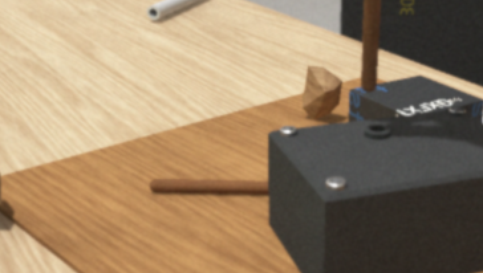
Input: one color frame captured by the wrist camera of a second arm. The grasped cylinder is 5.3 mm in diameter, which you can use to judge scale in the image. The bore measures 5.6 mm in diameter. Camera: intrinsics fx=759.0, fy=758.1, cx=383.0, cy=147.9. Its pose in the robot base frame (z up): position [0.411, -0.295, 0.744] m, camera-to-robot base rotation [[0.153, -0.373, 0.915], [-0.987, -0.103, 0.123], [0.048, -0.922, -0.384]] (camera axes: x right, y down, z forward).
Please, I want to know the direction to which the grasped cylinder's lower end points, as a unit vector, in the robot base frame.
[-0.02, 0.00, -1.00]
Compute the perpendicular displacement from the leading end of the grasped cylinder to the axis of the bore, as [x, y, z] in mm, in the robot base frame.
[0.7, -3.5, 0.0]
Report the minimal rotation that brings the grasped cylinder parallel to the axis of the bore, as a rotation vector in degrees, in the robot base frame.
[0, -1, 0]
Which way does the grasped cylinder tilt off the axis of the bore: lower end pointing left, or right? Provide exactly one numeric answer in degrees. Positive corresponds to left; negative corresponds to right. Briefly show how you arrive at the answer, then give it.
Lower end at [368, 91]
20 mm back along its center line: [371, 30]
If it were straight, that would be at [371, 31]
The difference has a component of 0.0 px left
At about 3.18 px/mm, that's 0.0 / 3.18 = 0.0 mm
Its upper end leans asin(0.0 / 20) = 0° that way
=> 0
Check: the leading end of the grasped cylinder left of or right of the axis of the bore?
Left
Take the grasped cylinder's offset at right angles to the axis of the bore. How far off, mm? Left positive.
3.5 mm
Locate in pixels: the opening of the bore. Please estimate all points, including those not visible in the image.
[377, 128]
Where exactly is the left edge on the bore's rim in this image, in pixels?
[369, 128]
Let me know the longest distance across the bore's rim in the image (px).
17
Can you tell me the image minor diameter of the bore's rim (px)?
6
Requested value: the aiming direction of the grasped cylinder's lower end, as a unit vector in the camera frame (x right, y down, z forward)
[-0.05, 0.93, 0.36]
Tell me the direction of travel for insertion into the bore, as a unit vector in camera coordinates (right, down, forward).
[-0.05, 0.92, 0.38]
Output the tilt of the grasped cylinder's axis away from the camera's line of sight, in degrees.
73
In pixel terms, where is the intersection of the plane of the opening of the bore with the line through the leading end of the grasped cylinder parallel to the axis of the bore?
[366, 128]
